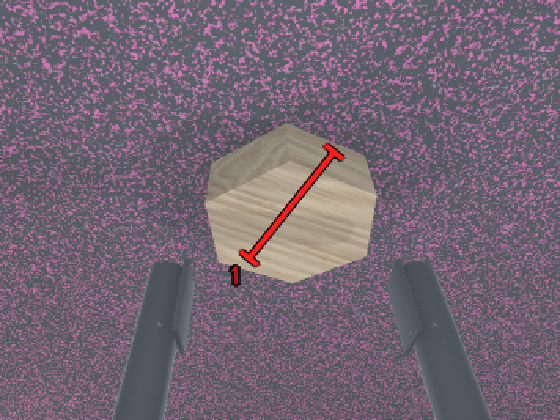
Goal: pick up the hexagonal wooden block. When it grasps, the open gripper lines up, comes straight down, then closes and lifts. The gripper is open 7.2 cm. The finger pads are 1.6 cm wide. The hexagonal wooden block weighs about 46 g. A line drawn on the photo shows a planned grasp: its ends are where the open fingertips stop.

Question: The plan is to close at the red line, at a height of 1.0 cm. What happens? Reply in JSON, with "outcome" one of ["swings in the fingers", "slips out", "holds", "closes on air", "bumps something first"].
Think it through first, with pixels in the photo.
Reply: Open fingertips: (249, 258) and (334, 152)
Way in: clear.
The fingers overlap it by 1.2 cm from their tips.
Width at the pads: 6.2 cm
Once gripped, the pads press on it head-on.
Weight: about 46 g
Center of mass: (289, 210), 0.1 cm horizontally from the middle of where it's gripped
The pads can hold that.
Answer: {"outcome": "holds"}
